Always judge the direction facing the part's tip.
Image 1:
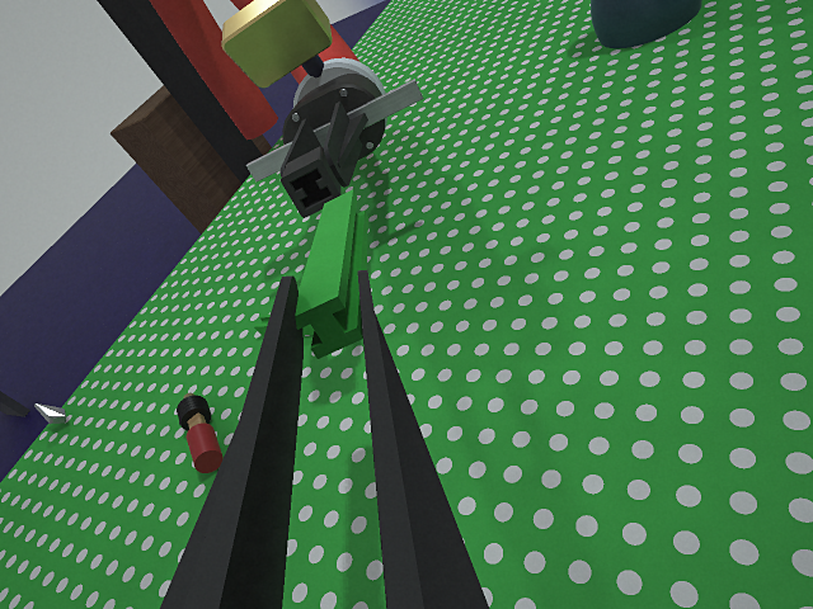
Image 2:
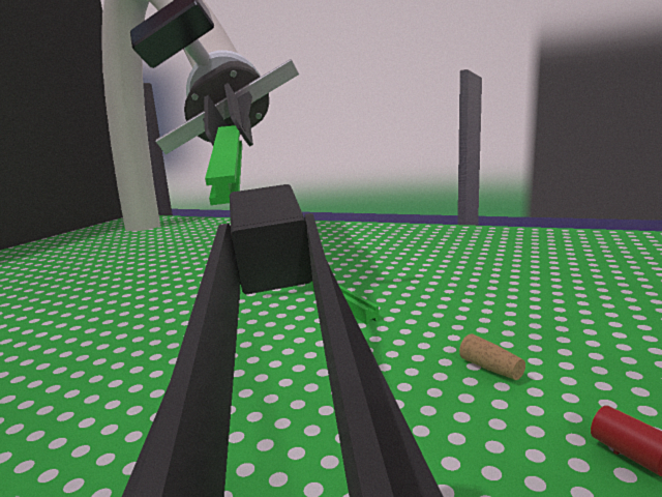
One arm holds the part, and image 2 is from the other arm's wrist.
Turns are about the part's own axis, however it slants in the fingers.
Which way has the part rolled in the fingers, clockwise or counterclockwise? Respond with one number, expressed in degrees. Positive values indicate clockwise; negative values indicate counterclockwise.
24
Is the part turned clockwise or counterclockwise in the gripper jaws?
Clockwise
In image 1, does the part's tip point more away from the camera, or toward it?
Away
